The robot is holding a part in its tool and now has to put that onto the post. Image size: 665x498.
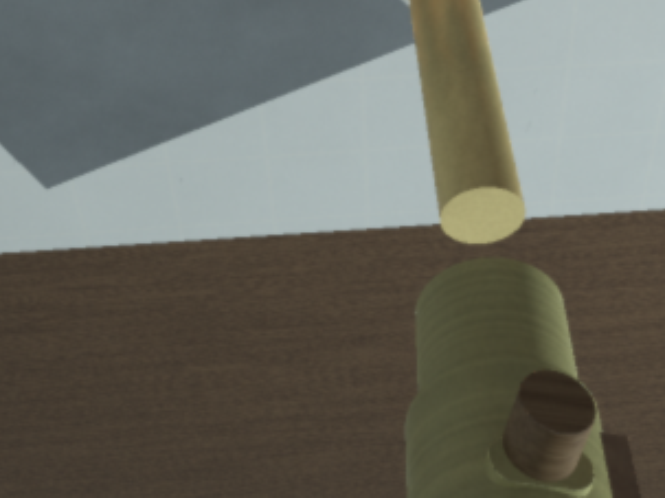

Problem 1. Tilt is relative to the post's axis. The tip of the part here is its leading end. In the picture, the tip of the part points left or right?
right
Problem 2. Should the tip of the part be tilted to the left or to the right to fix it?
The tip should be tilted to the left.
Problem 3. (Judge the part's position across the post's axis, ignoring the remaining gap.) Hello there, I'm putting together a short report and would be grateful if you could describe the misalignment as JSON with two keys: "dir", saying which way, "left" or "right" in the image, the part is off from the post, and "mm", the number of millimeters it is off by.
{"dir": "left", "mm": 1.4}
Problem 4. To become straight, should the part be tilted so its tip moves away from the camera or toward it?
It should be tilted so its tip moves toward the camera.
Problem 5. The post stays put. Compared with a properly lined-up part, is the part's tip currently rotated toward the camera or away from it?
The tip is rotated 10° away from the camera.
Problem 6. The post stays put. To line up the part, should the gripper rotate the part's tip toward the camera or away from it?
Rotate the tip 10° toward the camera.
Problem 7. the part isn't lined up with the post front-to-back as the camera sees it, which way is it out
forward, toward the camera
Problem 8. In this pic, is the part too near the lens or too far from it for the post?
Too near
